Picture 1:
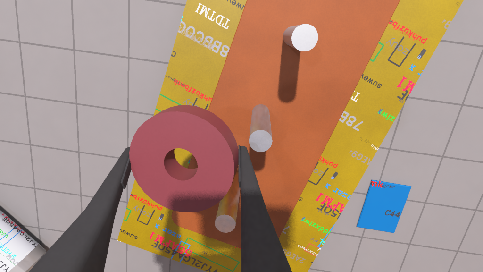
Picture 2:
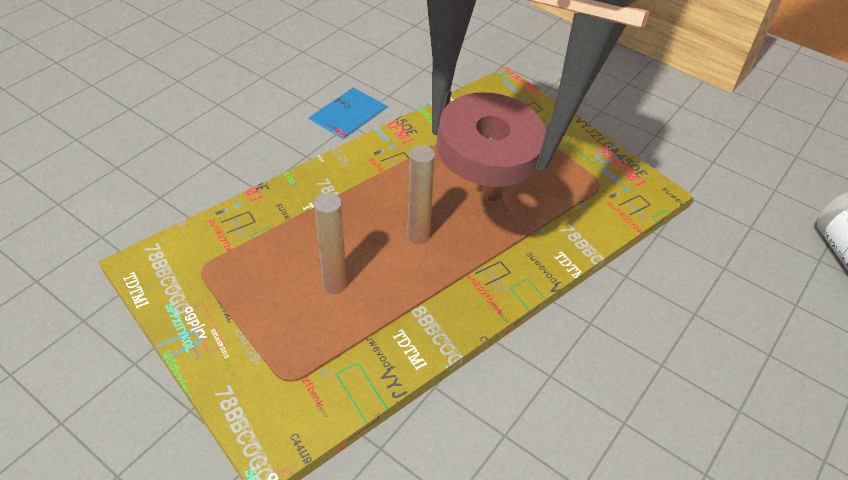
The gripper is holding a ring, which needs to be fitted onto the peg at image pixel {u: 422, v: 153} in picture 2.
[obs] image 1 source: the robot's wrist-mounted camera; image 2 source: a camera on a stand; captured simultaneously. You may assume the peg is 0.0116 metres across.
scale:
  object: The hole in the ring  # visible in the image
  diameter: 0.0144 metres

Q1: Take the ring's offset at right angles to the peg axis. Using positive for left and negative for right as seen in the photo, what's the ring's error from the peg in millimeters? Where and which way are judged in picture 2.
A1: -28.9 mm

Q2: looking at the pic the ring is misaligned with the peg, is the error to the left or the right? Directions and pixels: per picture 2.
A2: to the right

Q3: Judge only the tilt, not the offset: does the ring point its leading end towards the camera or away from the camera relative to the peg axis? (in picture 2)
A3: Away

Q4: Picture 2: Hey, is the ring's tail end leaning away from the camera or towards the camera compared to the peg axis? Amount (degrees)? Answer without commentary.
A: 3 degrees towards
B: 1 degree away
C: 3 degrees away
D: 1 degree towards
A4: A

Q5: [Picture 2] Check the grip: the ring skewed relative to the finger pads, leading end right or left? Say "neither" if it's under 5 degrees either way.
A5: Left

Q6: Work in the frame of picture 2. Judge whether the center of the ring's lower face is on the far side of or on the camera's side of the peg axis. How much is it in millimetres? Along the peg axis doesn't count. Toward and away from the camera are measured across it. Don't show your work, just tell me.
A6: Camera's side, 13.0 mm
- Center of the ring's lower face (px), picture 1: [189, 154]
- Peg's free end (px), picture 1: [260, 141]
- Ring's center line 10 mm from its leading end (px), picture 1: [182, 162]
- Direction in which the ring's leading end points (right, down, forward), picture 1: [0.15, -0.31, 0.94]
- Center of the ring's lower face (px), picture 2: [488, 148]
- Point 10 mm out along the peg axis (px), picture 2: [422, 137]
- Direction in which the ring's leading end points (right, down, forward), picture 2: [-0.11, 0.62, 0.77]
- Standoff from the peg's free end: 17.6 mm
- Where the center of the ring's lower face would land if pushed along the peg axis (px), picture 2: [484, 178]
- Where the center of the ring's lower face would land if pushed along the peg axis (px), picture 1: [197, 140]

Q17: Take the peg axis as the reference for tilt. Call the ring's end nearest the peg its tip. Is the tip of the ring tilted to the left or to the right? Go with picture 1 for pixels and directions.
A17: The tip is tilted to the right.

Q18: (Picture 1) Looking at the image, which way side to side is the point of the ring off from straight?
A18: Right
